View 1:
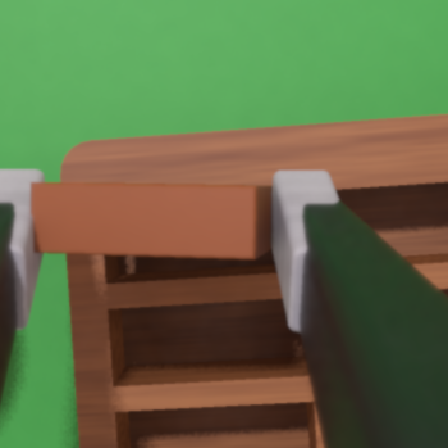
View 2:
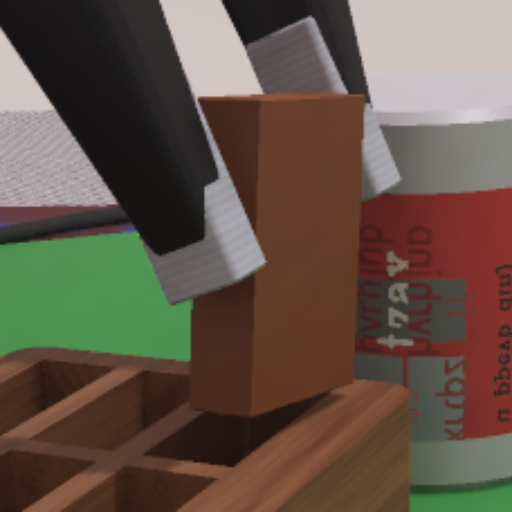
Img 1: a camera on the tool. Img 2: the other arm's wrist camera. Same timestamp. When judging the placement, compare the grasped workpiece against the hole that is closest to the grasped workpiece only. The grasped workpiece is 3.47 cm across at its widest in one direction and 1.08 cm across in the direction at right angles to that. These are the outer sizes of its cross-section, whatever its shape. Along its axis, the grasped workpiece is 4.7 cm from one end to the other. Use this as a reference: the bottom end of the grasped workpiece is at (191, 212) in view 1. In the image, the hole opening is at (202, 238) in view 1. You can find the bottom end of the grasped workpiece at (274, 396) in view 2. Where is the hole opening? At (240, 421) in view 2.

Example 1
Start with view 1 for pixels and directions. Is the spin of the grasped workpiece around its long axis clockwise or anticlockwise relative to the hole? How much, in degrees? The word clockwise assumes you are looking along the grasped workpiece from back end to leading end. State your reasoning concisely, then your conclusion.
Across its leading end, its midline runs from (190, 240) to (191, 184)
Matched to the hole, that would run from (193, 240) to (189, 184)
So it's rolled about 5° clockwise
=> clockwise, 5°
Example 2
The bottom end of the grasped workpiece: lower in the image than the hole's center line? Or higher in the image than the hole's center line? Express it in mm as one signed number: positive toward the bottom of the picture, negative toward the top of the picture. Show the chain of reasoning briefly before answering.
Leading end at (191, 212), hole at (202, 238)
Gap along the axis ≈ 4.4 mm
Pushed straight in, it lands at (192, 211)
Its miss has a component of 26.3 px toward the top of the picture
Scale that way ≈ 5.1 px/mm
Offset = 26.3 / 5.1 = 5.2 mm
=> -5.2
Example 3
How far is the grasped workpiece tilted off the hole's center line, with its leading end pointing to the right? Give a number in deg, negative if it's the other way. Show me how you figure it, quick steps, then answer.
Leading end at (191, 212)
30 mm back along its center line: (162, 216)
If it were straight, that would be at (185, 216)
The difference has a component of 23.2 px to the left
At about 6.03 px/mm, that's 23.2 / 6.03 = 3.8 mm
Its back end leans asin(3.8 / 30) = 7° that way, so its leading end points to the right
=> 7
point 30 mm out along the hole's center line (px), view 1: (197, 246)
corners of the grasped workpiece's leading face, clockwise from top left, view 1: (104, 182), (282, 185), (281, 242), (103, 238)
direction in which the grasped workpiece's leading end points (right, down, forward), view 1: [0.21, -0.04, 0.98]
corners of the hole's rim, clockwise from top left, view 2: (141, 455), (247, 381), (331, 391), (232, 467)
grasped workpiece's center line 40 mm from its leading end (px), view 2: (282, 144)
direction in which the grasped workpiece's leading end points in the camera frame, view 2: [-0.01, 0.98, 0.19]
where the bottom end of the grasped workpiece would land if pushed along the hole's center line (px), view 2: (275, 422)
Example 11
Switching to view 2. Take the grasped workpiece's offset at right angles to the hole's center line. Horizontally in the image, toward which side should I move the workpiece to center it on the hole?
The left.
